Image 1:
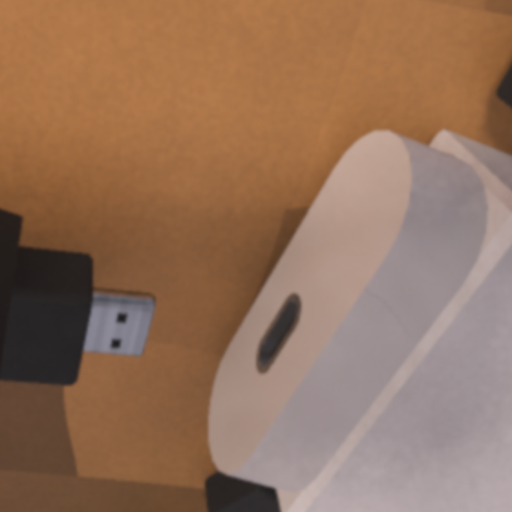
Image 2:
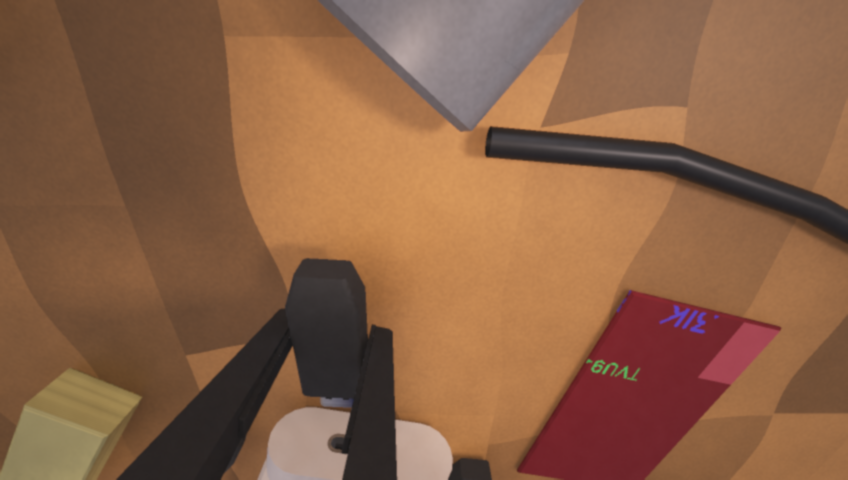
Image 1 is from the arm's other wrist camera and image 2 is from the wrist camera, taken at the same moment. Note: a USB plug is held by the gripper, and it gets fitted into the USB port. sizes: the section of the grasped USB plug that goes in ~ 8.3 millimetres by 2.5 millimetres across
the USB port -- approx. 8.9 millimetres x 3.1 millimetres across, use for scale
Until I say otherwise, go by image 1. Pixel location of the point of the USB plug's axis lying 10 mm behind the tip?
[57, 316]
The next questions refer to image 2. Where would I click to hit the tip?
[339, 402]
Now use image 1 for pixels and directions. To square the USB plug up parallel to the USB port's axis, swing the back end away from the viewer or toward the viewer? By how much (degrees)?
Toward, 3 degrees
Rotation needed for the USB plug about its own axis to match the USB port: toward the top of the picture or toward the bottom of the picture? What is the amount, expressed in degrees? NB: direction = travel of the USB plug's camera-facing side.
Up, 1 degree
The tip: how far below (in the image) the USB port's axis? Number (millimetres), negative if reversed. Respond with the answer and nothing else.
+3.3
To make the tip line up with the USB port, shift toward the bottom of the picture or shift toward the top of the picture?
Up
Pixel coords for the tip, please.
[148, 325]
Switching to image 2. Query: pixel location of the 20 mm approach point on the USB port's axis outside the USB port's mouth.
[363, 386]
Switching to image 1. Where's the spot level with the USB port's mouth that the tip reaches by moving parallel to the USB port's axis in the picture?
[260, 360]
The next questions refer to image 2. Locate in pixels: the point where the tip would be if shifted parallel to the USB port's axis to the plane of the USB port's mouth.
[332, 442]
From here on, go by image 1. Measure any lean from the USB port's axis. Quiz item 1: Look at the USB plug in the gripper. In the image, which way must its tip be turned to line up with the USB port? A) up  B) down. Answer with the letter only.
B
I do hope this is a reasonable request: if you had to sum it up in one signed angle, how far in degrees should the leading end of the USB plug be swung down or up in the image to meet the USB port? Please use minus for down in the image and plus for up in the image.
-11°
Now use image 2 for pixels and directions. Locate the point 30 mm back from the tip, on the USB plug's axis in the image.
[326, 295]
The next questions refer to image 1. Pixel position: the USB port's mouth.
[277, 333]
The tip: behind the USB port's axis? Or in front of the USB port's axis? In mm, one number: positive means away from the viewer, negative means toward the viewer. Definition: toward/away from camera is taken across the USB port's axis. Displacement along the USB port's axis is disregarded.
+2.6
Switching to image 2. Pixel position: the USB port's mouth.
[349, 444]
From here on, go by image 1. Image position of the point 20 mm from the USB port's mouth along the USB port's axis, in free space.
[108, 279]
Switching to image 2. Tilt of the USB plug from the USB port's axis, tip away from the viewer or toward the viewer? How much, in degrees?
Away, 4 degrees
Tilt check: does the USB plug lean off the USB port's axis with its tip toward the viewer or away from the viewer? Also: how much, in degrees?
Away, 4 degrees
